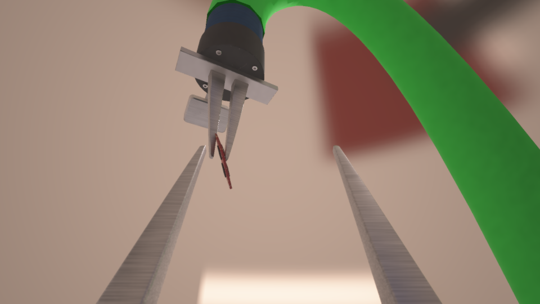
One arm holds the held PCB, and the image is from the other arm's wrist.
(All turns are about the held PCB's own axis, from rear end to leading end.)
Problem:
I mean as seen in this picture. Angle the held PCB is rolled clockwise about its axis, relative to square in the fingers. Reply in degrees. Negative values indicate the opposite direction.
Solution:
-31
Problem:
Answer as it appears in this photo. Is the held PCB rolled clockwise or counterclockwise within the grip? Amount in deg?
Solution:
31 degrees counterclockwise
